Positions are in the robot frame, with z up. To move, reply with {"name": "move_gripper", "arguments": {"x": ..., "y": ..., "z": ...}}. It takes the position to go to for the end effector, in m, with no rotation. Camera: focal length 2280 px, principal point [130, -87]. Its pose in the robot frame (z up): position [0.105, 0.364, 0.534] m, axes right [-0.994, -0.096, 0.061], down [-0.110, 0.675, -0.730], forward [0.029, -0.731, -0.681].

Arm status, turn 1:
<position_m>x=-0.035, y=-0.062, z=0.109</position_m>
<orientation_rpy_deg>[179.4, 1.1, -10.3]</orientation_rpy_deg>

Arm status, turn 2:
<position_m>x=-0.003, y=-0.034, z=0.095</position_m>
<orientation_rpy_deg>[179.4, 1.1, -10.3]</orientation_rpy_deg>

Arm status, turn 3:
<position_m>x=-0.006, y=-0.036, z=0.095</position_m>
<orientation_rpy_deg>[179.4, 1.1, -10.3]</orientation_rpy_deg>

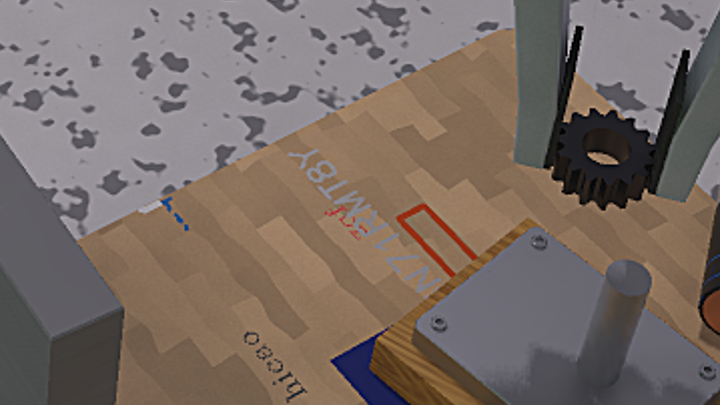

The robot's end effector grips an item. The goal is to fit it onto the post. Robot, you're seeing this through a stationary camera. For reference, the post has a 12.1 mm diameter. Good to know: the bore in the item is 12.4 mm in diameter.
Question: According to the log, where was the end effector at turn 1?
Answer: x=-0.035, y=-0.062, z=0.109

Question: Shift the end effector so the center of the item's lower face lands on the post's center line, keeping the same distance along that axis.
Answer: {"name": "move_gripper", "arguments": {"x": -0.019, "y": -0.025, "z": 0.095}}
